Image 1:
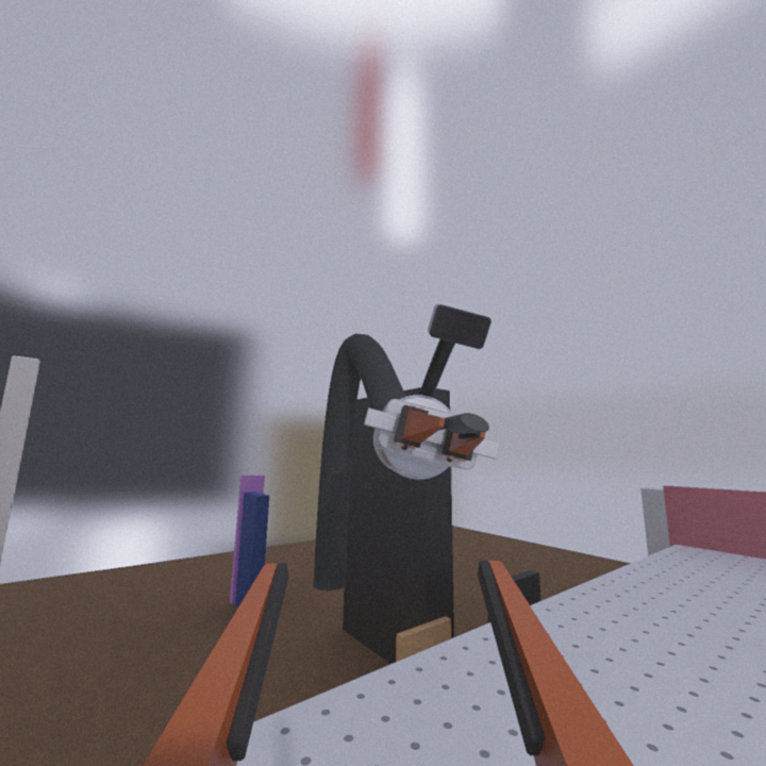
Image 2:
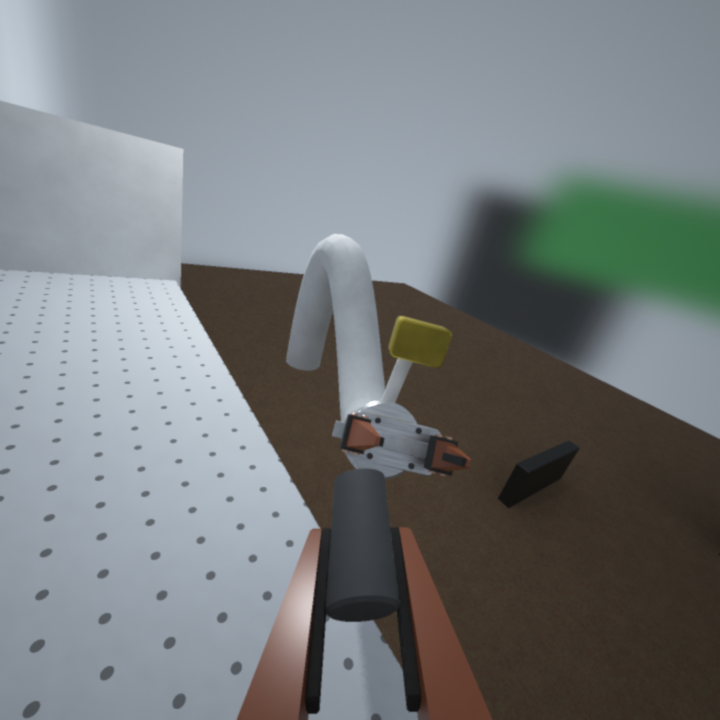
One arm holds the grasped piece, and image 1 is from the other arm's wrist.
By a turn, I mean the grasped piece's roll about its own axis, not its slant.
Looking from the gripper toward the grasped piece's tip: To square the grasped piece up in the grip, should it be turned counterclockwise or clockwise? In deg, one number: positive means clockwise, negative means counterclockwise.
8
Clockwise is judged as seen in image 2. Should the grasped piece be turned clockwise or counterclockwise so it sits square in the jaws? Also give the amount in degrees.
8 deg clockwise
